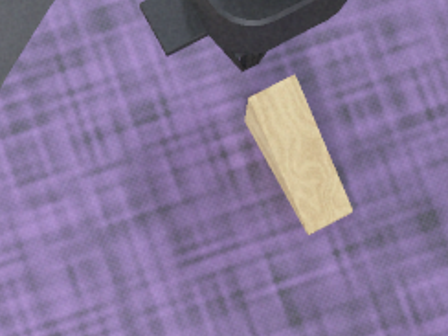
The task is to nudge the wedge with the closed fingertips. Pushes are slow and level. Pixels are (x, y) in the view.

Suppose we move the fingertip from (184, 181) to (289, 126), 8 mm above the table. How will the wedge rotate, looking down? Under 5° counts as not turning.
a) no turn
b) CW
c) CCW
b
